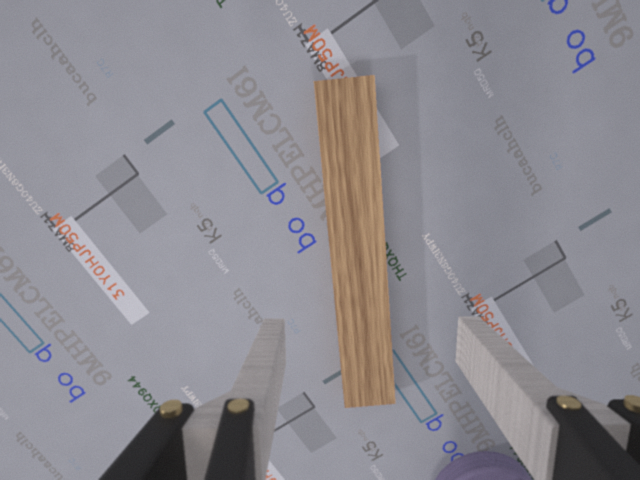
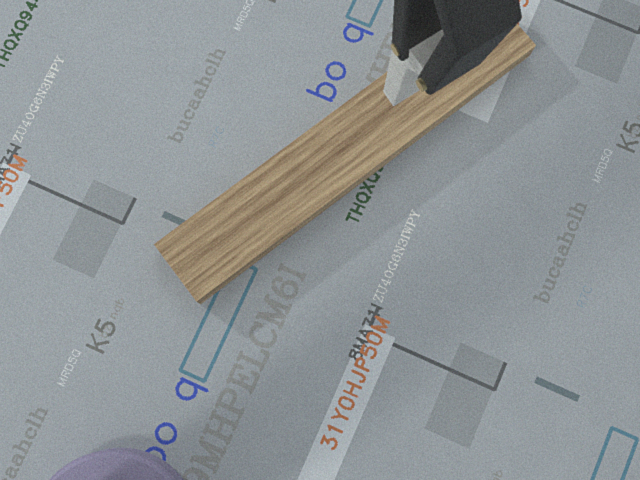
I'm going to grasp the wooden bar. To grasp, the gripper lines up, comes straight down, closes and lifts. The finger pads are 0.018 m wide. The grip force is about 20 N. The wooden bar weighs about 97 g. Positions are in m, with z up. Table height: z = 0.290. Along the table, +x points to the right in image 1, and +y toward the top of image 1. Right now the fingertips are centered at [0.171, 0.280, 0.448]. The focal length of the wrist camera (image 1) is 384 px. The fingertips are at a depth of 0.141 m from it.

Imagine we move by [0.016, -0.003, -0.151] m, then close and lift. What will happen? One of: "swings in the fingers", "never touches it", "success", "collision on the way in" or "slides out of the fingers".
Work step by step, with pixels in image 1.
Open fingertips: [325, 252] and [408, 251]
Their height above the table: 0.006 m
Way in: clear.
The fingers overlap it by 0.010 m from their tips.
Width at the pads: 0.041 m
Once gripped, the pads press on it head-on.
Weight: about 97 g
Center of mass: [357, 254], 0.002 m horizontally from the middle of where it's gripped
The pads can hold that.
Answer: success
